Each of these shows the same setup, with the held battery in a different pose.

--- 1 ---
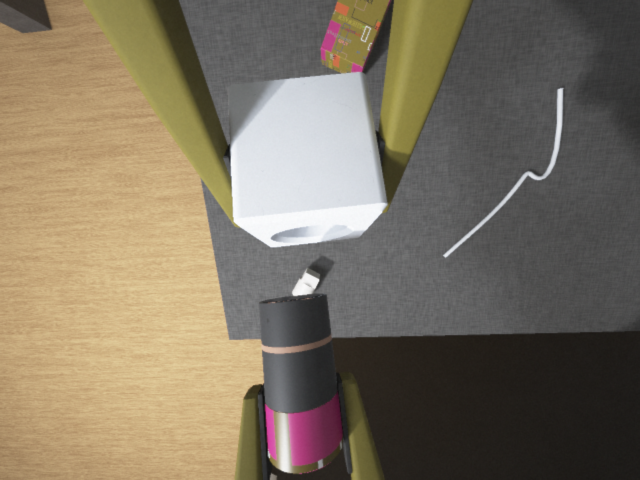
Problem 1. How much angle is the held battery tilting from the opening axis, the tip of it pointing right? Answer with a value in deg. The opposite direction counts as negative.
0

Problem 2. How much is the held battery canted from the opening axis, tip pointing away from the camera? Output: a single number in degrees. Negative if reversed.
0

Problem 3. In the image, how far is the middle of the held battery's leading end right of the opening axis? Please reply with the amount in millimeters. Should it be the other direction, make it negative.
-10

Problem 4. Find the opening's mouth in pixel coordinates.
(312, 235)

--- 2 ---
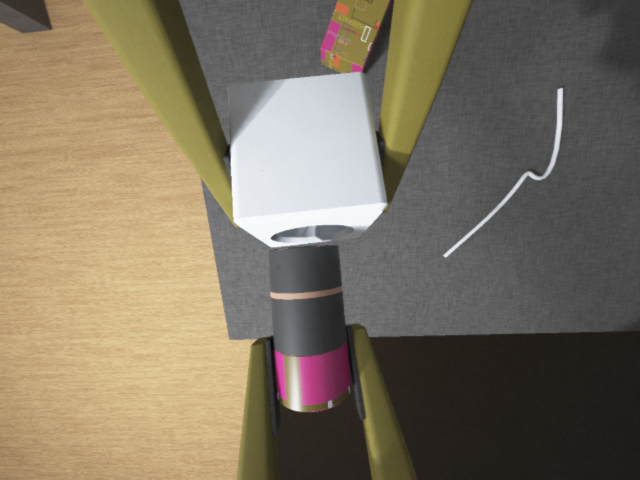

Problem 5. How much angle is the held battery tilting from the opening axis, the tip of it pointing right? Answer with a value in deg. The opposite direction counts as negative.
1

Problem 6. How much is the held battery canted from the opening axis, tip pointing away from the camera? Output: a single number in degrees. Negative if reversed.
-5

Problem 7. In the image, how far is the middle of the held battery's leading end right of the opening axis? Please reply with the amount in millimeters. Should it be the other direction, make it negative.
-4

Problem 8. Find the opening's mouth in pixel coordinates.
(312, 235)

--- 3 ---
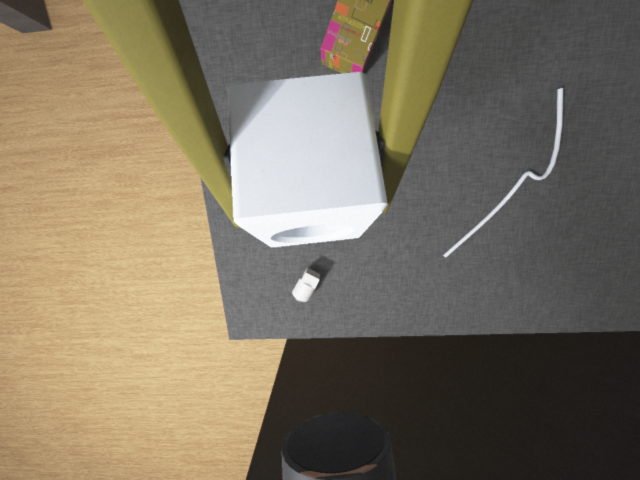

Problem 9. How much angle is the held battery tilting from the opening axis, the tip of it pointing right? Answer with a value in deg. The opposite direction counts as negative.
1

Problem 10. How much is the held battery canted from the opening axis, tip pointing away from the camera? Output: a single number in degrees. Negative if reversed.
4

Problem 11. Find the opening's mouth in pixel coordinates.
(312, 235)

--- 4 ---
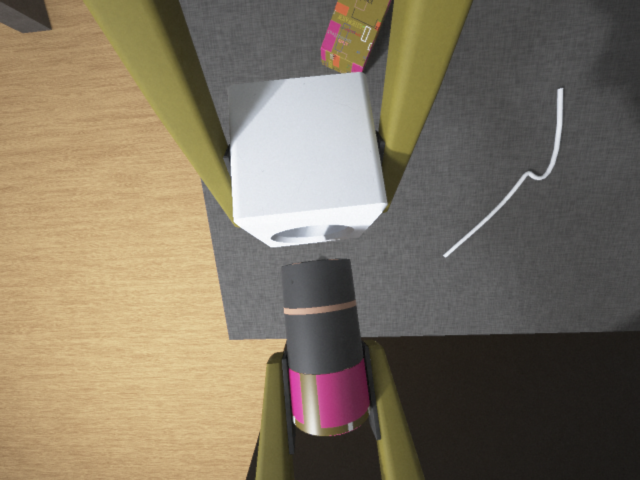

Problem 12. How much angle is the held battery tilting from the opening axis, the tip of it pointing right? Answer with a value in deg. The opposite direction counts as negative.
0

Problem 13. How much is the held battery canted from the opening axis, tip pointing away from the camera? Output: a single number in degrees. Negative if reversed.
0

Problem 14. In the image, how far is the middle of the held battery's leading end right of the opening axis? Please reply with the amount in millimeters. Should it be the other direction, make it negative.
0

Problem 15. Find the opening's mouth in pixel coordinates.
(312, 235)

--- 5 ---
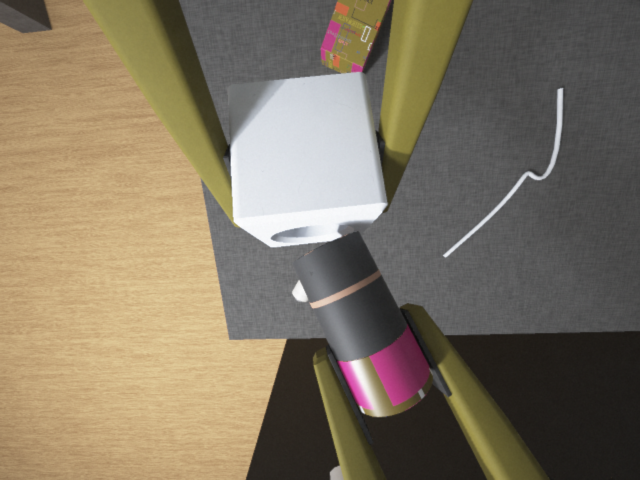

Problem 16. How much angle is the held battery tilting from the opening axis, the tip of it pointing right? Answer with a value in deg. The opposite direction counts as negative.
-20

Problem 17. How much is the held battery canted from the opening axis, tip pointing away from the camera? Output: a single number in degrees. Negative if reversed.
-1

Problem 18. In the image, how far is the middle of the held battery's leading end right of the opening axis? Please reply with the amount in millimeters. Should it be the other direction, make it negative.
4

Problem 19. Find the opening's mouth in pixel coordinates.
(312, 235)

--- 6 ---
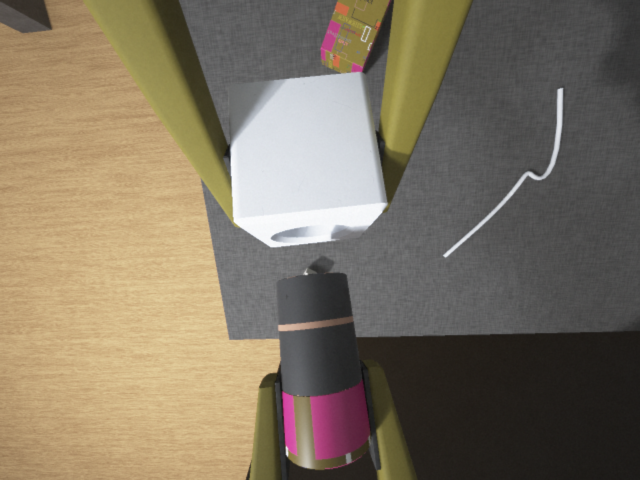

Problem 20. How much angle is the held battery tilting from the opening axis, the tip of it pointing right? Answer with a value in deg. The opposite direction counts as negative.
0

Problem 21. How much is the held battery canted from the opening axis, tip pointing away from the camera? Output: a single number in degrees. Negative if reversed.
7

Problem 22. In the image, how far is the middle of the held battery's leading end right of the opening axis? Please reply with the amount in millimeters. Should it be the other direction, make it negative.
-2

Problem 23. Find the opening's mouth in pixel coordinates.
(312, 235)

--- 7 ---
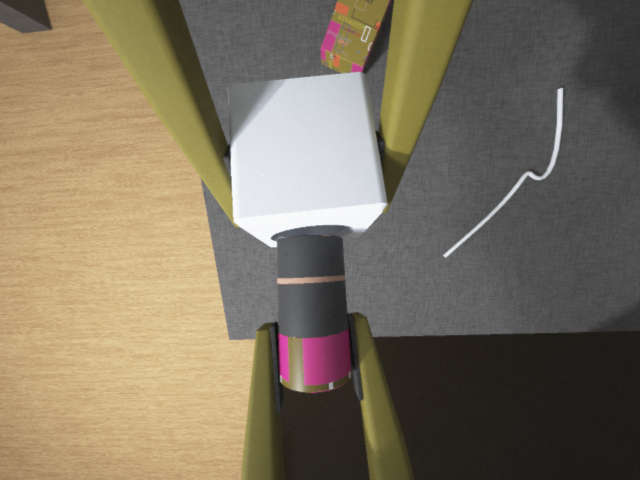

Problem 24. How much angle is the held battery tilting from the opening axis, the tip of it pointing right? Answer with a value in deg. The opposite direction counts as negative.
3

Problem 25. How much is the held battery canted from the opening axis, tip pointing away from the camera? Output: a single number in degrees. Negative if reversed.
-2

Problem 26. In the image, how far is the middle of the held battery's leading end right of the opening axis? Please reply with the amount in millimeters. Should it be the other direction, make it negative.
-1

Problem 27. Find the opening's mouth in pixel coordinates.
(312, 235)
